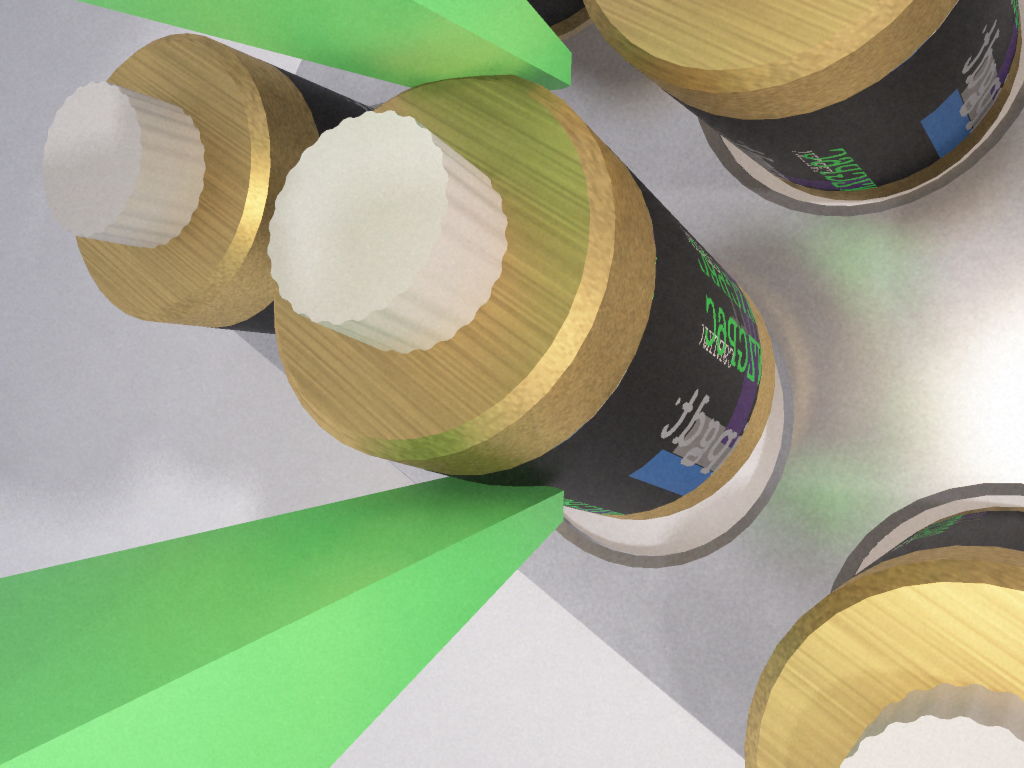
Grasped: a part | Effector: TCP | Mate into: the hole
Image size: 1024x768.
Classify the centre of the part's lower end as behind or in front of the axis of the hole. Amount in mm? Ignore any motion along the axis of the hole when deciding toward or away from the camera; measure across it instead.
3.1 mm in front
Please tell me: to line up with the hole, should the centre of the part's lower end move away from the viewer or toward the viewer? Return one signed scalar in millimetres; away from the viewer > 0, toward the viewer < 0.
+3.1
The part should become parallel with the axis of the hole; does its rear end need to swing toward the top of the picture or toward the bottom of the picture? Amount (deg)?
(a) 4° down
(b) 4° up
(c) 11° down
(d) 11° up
c
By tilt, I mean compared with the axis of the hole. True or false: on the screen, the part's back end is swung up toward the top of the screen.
True
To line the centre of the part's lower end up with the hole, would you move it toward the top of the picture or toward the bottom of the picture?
Down
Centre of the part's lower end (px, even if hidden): (642, 385)
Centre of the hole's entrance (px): (638, 412)
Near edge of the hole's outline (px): (781, 418)
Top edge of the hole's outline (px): (642, 270)
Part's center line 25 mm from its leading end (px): (582, 349)
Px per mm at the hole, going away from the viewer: 5.1
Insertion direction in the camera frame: [0.51, 0.03, 0.86]
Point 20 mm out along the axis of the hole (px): (590, 412)
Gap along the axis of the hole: 5.6 mm
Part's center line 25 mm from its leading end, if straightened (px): (579, 381)
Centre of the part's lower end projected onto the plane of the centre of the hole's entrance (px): (654, 386)
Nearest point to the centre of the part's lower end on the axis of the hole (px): (625, 412)
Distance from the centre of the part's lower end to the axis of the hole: 5.8 mm
